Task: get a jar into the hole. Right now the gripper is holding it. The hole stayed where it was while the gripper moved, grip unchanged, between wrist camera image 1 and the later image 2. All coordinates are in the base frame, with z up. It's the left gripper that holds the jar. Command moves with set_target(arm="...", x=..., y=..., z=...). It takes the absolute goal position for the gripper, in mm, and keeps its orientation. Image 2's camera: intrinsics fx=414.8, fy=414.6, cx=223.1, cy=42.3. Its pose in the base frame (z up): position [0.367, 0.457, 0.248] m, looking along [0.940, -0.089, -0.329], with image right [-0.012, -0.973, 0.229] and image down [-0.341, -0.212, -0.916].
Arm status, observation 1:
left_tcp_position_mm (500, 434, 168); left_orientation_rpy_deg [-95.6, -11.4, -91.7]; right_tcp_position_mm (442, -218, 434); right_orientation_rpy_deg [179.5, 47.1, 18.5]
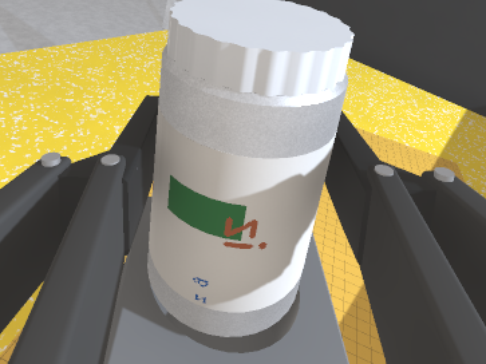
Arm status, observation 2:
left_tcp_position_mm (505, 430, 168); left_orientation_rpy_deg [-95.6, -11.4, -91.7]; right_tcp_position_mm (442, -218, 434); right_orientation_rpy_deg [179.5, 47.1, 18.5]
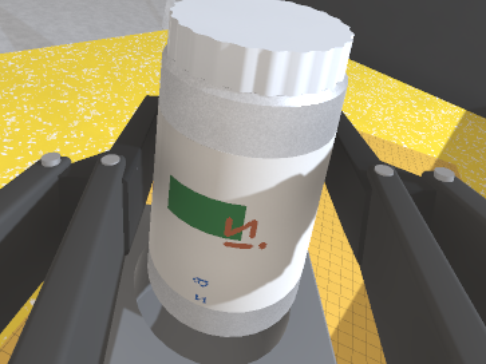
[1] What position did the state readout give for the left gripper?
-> (505, 430, 168)

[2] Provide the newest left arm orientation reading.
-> [-95.6, -11.4, -91.7]
